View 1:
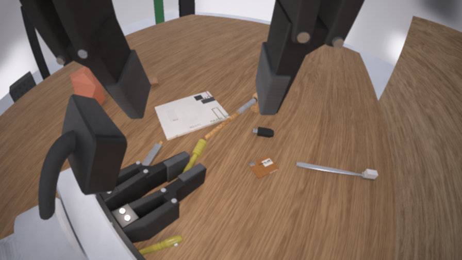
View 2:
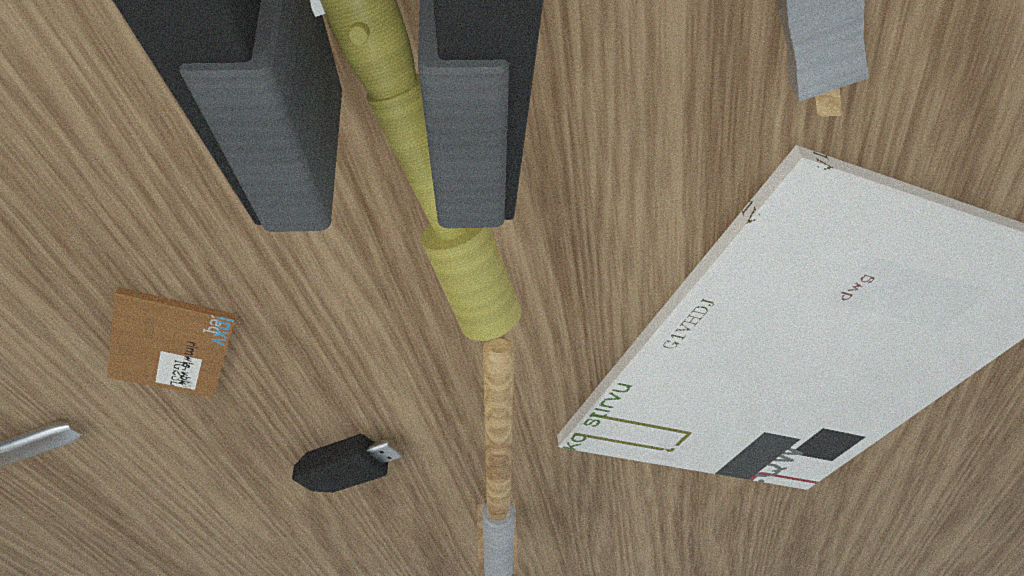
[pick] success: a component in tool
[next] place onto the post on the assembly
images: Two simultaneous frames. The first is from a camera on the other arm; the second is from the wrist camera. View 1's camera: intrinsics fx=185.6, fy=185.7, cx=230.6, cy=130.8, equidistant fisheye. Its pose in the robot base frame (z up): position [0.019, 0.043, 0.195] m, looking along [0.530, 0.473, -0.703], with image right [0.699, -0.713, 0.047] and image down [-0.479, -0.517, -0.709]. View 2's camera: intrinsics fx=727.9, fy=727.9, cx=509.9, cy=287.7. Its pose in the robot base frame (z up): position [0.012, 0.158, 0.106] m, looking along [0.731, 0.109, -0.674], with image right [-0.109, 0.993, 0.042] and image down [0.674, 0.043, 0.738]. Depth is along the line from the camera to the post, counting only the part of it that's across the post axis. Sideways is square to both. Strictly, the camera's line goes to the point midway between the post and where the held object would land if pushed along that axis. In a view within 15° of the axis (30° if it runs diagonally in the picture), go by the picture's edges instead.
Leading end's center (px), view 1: (203, 141)
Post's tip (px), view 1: (206, 137)
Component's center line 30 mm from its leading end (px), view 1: (192, 161)
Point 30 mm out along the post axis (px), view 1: (188, 151)
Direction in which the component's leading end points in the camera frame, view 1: [0.36, -0.76, 0.53]
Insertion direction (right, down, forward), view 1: [0.63, -0.53, 0.57]
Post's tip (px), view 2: (498, 345)
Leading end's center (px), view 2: (491, 319)
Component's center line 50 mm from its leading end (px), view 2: (379, 53)
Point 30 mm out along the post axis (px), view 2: (498, 224)
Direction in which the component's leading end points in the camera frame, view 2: [0.29, 0.76, 0.58]
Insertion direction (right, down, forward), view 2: [-0.01, 0.67, 0.74]
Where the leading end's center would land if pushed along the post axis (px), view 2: (491, 340)
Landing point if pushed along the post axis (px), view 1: (206, 139)

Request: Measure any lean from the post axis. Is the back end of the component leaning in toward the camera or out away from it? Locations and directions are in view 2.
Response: away

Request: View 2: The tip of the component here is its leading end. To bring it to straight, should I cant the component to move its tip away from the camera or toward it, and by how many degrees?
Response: Tip away from the camera, 11°

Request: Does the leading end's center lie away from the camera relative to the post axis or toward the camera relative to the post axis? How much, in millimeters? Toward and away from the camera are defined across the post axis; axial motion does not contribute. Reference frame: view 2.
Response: Away, 1.1 mm

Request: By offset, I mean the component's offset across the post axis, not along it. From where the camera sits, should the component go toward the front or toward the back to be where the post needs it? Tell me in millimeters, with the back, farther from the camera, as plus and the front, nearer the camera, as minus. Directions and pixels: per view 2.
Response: -1.1 mm

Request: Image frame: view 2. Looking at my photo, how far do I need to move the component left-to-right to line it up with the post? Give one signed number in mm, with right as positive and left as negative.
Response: +1.2 mm

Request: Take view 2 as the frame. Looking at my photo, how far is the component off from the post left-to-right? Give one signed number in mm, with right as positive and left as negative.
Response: -1.2 mm

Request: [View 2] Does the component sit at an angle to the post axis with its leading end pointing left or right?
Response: Right
